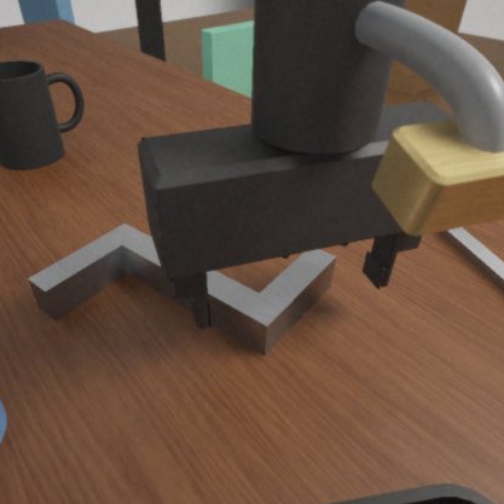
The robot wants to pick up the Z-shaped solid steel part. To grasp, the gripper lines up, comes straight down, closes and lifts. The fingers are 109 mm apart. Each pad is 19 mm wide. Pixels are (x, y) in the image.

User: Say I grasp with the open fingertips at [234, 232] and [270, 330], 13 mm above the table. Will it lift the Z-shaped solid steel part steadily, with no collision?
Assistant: No.
